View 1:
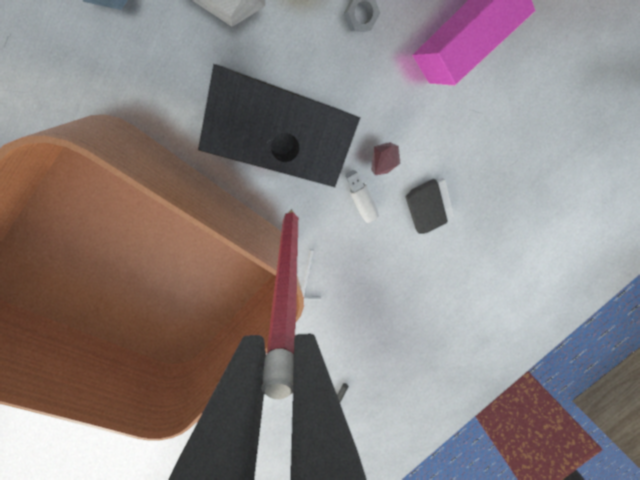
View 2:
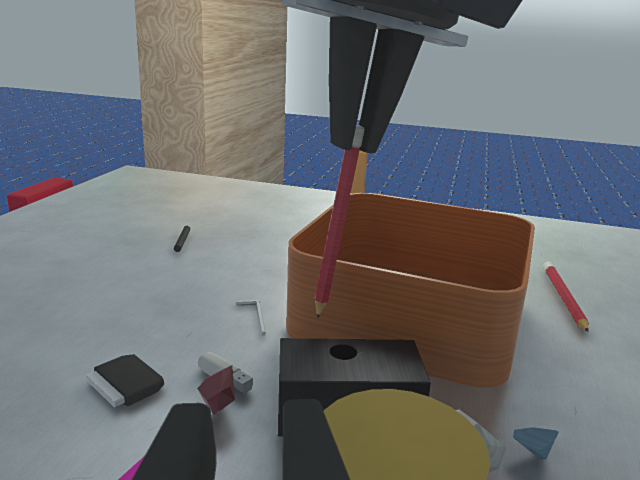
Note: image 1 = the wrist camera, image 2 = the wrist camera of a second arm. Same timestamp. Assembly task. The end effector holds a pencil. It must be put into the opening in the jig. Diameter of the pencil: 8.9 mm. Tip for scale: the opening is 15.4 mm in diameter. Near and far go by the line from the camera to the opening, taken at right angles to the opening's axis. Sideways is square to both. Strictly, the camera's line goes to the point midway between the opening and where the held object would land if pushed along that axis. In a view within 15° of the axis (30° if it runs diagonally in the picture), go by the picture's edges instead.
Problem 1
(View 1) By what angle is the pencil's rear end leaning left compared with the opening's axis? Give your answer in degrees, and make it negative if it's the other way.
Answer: 10

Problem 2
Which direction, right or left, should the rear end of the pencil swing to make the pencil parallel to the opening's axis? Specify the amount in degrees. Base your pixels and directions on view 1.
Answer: 10° right
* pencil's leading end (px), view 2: (317, 317)
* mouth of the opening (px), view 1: (285, 147)
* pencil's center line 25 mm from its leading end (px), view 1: (289, 230)

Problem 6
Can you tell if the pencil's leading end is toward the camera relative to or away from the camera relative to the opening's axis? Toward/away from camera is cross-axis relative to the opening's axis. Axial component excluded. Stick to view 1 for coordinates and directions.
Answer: away

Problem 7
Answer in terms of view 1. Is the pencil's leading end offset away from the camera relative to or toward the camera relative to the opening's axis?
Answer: away
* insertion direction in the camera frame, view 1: [-0.21, -0.46, 0.86]
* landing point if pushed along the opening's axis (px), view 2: (317, 321)
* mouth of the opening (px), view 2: (343, 351)
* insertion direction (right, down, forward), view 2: [-0.05, 0.93, 0.36]
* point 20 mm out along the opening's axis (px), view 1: (290, 156)
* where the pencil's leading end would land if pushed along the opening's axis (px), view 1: (290, 208)
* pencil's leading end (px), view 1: (291, 209)
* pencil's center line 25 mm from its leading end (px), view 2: (325, 278)
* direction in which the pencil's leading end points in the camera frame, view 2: [-0.19, 0.95, 0.26]

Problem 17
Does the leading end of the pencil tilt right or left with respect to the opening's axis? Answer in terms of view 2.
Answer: left

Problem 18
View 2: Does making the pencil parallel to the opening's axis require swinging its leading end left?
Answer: no

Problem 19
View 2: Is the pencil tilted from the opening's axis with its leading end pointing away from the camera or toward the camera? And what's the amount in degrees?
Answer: 6° toward

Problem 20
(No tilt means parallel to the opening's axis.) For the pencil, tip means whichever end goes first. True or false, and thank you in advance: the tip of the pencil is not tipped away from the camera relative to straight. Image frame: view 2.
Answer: True
